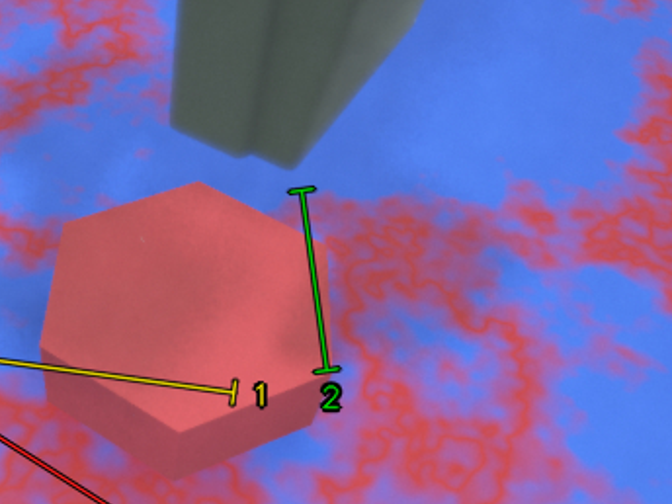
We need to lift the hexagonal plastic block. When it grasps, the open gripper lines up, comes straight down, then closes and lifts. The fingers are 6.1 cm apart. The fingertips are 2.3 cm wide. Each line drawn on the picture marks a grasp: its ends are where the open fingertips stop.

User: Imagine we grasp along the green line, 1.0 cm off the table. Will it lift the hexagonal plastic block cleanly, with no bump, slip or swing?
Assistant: No
